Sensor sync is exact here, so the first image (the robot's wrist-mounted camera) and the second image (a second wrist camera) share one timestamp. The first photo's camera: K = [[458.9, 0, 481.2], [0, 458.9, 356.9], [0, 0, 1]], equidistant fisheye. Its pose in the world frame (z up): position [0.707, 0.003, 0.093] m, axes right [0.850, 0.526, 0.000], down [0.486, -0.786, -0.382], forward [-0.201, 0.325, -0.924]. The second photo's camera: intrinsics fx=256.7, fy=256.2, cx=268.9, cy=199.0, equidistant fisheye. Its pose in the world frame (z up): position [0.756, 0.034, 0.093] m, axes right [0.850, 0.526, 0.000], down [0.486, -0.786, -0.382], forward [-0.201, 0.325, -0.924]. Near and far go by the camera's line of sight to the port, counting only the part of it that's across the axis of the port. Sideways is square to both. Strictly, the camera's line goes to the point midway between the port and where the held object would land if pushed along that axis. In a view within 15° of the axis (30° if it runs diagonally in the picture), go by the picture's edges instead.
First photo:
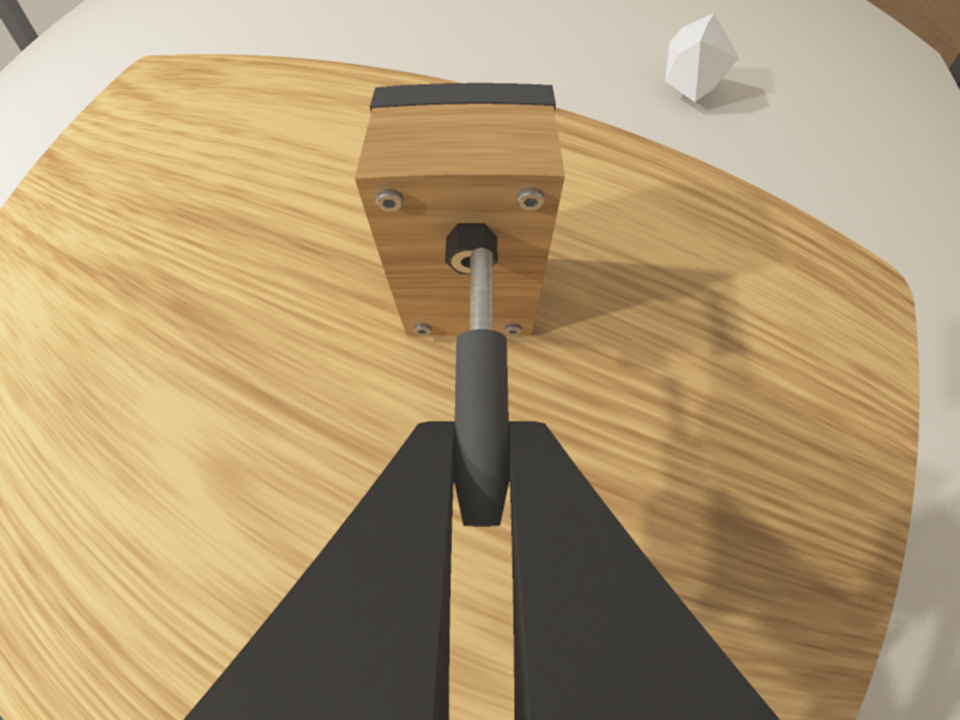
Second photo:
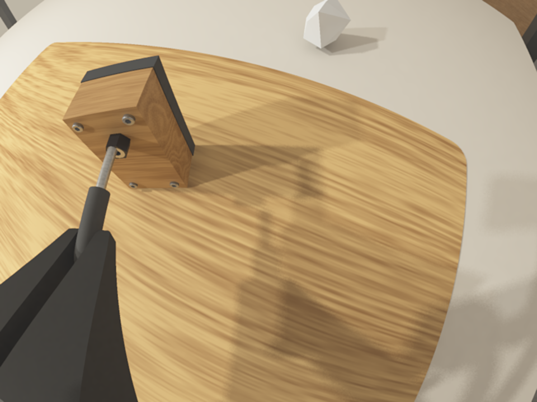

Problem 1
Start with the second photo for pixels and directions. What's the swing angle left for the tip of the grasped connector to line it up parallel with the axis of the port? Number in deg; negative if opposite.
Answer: 1.0
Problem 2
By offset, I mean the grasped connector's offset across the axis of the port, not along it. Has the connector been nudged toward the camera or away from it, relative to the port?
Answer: Toward it
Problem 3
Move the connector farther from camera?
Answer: Yes
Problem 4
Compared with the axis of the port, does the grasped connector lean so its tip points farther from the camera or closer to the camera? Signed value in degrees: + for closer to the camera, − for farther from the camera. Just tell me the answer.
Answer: -1.4
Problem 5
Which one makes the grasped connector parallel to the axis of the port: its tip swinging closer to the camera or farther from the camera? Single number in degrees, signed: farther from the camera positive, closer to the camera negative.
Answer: -1.4
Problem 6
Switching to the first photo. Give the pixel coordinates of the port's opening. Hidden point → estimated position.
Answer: [471, 262]
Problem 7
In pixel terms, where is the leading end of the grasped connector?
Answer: [481, 252]
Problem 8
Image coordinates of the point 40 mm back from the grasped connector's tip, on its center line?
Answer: [481, 475]
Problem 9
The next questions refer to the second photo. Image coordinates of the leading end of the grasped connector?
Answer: [113, 148]
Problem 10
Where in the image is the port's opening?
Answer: [116, 152]
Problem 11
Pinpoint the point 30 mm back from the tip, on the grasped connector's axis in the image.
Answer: [91, 224]
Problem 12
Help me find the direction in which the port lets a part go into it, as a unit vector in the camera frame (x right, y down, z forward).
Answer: [0.00, -0.92, 0.38]
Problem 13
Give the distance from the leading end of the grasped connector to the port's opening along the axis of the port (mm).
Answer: 1 mm
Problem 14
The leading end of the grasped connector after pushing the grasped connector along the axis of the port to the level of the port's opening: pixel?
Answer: [114, 145]
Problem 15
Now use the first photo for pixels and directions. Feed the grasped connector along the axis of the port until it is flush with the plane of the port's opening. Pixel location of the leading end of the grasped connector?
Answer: [481, 246]
